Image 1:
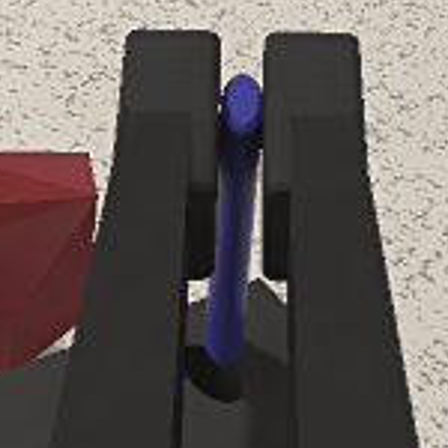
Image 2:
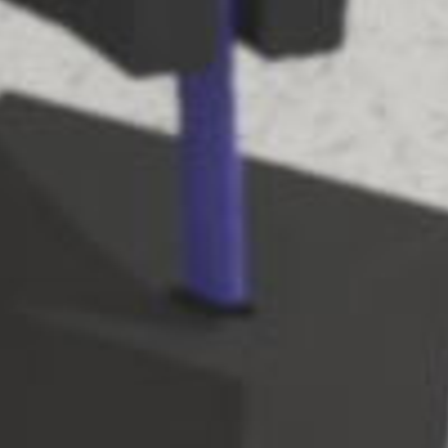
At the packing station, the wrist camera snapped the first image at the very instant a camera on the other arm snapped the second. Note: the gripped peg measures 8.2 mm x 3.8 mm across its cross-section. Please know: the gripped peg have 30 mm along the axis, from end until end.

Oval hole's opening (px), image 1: (211, 373)
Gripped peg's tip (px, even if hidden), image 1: (223, 338)
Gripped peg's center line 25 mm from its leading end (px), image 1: (239, 140)
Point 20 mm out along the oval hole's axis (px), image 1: (212, 209)
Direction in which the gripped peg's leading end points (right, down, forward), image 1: [-0.05, 0.73, 0.68]
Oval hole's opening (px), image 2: (209, 302)
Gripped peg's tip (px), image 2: (213, 292)
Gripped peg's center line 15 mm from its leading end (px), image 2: (207, 125)
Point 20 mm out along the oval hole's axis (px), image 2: (219, 85)
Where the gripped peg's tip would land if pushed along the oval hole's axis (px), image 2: (212, 316)
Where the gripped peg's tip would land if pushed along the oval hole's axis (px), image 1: (223, 356)
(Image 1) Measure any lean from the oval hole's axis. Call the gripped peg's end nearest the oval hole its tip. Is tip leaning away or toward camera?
away
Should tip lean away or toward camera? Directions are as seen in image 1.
toward
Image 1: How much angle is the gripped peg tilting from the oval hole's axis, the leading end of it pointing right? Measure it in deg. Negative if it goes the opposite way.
-2.7
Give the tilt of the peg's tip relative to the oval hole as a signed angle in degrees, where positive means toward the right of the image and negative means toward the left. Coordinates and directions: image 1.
-2.7°
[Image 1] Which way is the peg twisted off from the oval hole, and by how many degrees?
Clockwise, 31.1°
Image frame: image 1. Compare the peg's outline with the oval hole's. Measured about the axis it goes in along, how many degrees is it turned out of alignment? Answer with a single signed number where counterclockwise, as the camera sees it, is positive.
-31.1 degrees
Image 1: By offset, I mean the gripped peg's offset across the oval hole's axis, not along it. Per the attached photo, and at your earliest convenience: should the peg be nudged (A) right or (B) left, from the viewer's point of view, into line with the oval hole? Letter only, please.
B
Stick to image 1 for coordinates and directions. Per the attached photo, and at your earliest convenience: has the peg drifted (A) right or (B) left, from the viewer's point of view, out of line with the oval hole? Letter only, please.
A
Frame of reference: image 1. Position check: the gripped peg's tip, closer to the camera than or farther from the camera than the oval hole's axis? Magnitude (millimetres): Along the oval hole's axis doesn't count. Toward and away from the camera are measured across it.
Farther, 2.5 mm
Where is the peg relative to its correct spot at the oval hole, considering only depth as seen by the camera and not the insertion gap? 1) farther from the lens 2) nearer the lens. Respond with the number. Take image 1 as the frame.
1
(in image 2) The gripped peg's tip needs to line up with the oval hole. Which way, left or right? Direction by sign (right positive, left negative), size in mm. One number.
-0.3
